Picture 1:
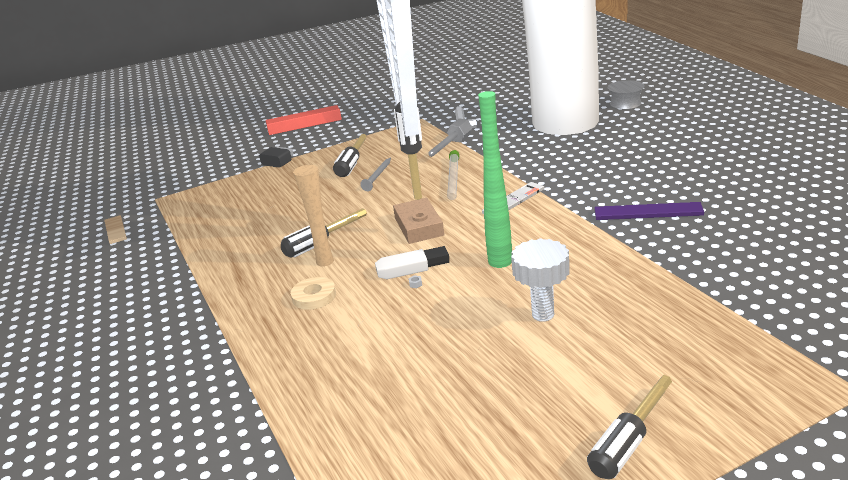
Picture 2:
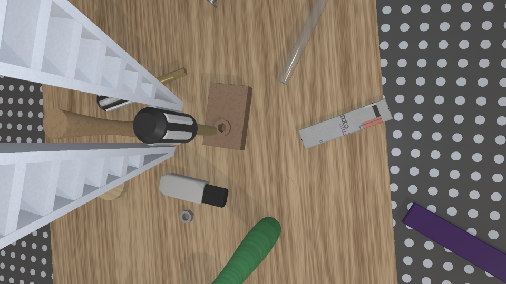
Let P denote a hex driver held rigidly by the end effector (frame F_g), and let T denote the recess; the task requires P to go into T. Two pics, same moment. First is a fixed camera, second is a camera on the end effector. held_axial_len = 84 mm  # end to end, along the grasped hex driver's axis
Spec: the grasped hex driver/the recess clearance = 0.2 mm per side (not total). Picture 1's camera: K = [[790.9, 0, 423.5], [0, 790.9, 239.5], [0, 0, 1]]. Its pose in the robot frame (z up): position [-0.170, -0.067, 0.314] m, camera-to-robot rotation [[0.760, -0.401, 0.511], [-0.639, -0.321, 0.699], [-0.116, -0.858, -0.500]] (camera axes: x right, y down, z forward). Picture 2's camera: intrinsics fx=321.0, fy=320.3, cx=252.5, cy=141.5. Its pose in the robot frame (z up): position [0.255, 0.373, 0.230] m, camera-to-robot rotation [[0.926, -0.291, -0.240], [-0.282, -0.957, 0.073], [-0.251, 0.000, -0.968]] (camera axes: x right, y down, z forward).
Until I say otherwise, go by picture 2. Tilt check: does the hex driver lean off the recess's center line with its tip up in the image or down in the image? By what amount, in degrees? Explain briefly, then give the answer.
Tip at (213, 131)
50 mm back along its center line: (179, 128)
If it were straight, that would be at (179, 128)
The difference has a component of 0.0 px up in the image
At about 1.77 px/mm, that's 0.0 / 1.77 = 0.0 mm
Its tail end leans asin(0.0 / 50) = 0° that way
Answer: 0 deg
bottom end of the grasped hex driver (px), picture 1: (418, 198)
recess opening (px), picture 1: (419, 214)
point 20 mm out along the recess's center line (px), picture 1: (416, 193)
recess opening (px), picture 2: (221, 127)
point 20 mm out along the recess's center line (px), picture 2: (212, 126)
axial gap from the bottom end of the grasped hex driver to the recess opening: 17.3 mm
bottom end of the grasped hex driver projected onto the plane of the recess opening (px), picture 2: (221, 131)
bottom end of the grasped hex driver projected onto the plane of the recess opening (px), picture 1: (420, 216)
